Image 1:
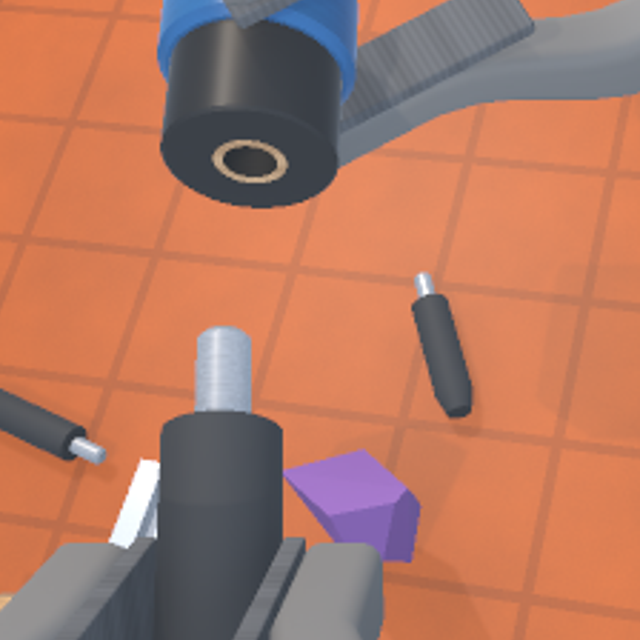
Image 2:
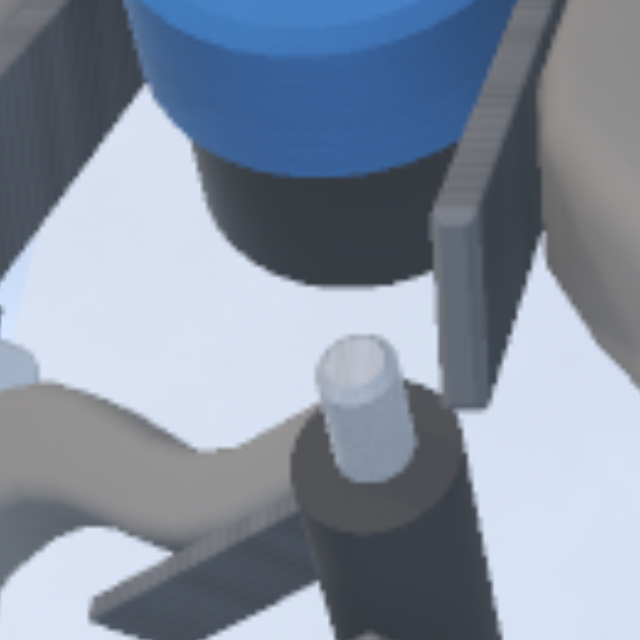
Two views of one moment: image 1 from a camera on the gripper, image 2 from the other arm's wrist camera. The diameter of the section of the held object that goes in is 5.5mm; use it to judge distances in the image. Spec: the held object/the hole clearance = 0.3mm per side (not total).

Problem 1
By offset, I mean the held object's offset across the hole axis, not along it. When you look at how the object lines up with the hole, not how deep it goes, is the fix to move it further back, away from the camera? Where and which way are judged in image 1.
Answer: Yes
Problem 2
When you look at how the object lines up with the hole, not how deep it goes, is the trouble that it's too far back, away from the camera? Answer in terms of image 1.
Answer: No
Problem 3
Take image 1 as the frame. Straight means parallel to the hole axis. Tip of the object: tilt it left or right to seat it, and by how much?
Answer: Right by 3°
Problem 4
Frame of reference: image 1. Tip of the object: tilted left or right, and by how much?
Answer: Left by 3°
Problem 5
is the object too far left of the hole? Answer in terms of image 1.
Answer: yes
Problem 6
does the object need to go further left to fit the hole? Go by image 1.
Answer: no
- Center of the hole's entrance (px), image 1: [250, 161]
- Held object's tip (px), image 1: [224, 333]
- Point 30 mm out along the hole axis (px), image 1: [231, 403]
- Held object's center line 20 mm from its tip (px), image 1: [220, 519]
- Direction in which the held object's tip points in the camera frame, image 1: [-0.07, -0.92, 0.37]
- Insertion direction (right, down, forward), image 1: [-0.02, -0.91, 0.41]
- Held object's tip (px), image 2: [355, 362]
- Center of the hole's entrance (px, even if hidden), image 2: [372, 149]
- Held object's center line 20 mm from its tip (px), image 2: [393, 523]
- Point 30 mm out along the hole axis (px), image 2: [414, 414]
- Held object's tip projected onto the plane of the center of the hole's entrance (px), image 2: [314, 147]
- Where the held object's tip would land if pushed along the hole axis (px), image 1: [240, 144]
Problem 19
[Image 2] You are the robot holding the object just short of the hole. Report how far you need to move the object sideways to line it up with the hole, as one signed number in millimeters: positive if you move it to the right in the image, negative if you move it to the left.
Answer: +3.2 mm
